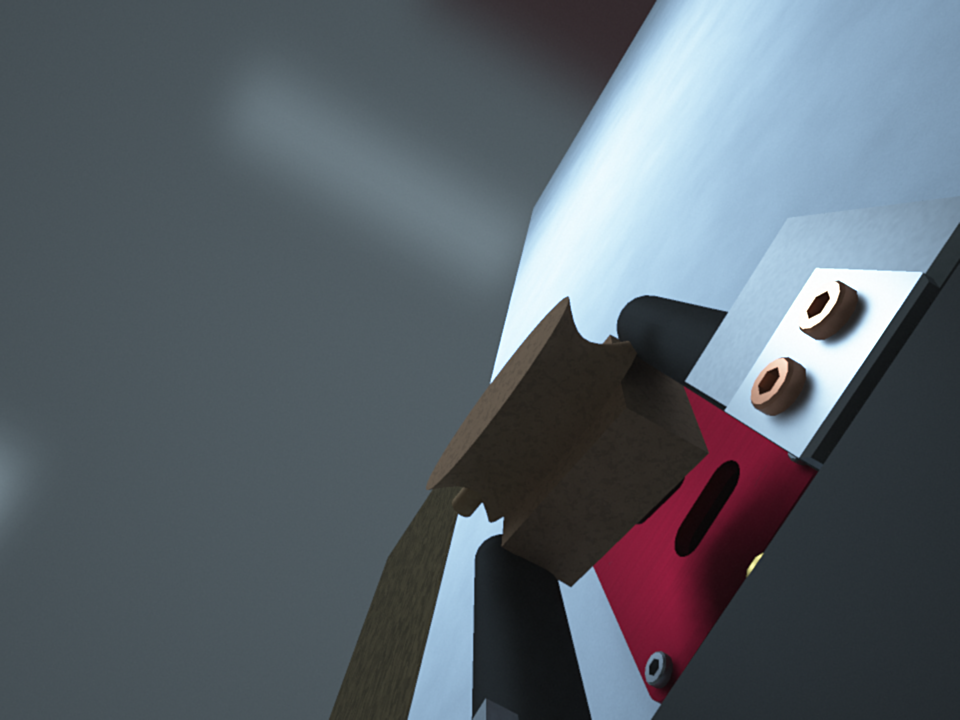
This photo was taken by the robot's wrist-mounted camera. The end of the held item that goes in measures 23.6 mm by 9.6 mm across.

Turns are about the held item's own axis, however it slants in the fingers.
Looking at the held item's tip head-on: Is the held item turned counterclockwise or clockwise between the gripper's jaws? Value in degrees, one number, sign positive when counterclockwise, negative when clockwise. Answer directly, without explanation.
+19
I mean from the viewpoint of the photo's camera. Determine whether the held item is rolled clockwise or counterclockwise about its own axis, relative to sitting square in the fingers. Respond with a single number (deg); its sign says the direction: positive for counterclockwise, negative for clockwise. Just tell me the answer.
-19
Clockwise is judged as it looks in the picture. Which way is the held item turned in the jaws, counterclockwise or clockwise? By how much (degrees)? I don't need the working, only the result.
Clockwise, 19 degrees
